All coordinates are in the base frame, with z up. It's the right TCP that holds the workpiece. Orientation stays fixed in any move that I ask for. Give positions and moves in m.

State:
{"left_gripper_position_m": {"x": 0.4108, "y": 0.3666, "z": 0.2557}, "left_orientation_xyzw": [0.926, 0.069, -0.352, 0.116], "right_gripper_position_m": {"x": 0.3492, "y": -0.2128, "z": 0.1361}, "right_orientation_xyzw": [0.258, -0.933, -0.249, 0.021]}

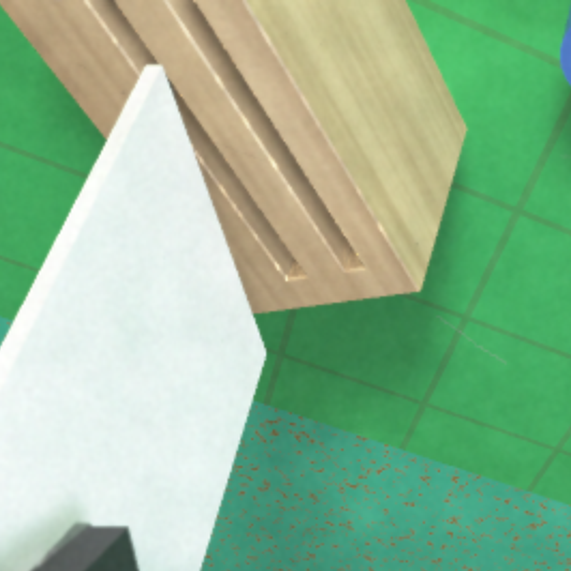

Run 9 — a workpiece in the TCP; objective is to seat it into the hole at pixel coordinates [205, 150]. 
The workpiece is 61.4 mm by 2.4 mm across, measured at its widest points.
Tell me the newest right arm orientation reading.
[0.258, -0.933, -0.249, 0.021]
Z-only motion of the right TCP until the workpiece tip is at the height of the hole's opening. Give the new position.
{"x": 0.3492, "y": -0.2128, "z": 0.1250}
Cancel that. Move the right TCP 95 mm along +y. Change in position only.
{"x": 0.0000, "y": 0.0950, "z": 0.0000}
